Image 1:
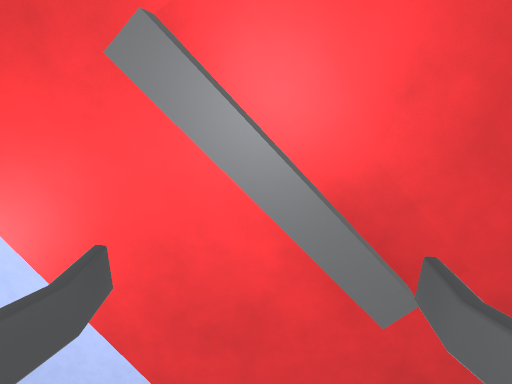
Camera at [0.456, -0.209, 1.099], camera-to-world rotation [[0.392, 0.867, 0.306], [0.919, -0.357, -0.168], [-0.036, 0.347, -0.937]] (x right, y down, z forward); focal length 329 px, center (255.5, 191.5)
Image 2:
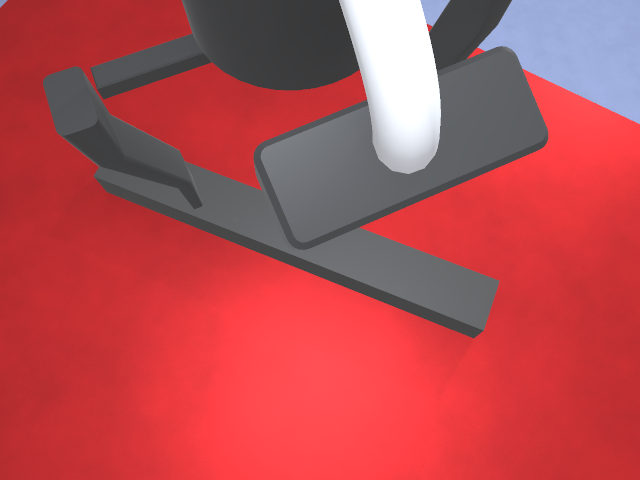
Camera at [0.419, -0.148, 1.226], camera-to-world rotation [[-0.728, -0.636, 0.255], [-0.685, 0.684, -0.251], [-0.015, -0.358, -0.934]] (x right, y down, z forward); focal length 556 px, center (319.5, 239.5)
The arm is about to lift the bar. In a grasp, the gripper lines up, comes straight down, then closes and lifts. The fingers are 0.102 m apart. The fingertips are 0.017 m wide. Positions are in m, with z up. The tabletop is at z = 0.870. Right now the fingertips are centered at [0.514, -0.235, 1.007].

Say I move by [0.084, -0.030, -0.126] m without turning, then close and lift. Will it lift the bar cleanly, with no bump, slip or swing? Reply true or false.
false

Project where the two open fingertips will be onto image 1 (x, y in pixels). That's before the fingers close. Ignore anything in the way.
[206, 274] and [336, 279]

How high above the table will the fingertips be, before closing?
0.011 m
